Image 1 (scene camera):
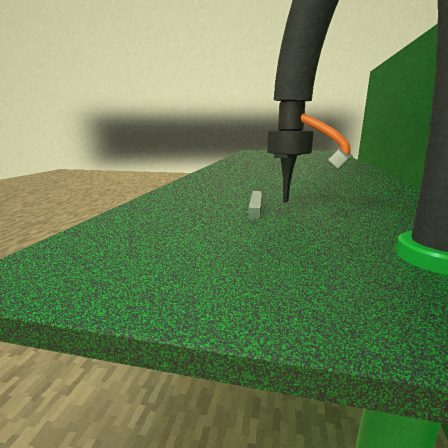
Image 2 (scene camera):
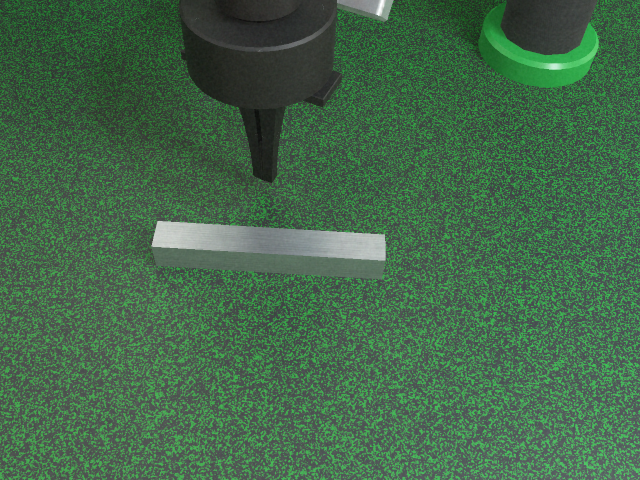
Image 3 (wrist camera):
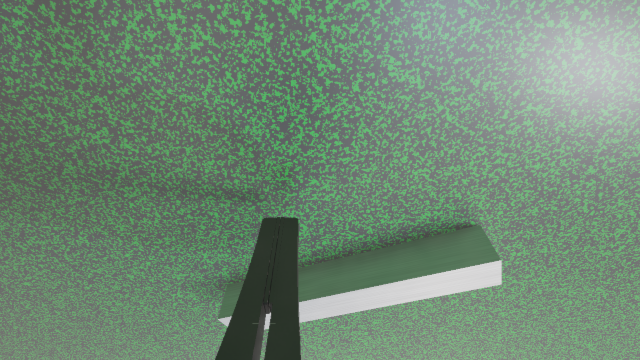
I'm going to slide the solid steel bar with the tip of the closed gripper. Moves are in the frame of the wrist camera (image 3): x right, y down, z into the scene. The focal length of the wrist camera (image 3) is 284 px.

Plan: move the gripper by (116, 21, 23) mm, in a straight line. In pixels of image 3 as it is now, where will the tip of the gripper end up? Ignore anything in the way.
(535, 260)

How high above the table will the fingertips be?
8 mm

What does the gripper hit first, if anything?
The solid steel bar

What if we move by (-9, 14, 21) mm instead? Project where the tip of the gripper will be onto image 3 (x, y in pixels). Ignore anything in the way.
(267, 245)
